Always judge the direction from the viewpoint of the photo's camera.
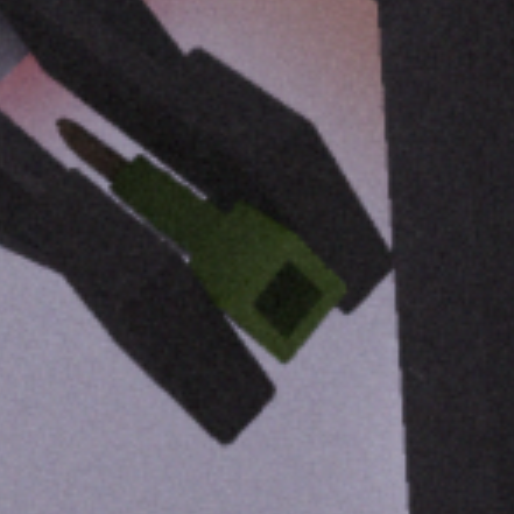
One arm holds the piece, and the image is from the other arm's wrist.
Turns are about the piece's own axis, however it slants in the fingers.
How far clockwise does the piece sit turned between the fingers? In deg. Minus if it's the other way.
-6
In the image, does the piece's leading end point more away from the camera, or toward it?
Toward
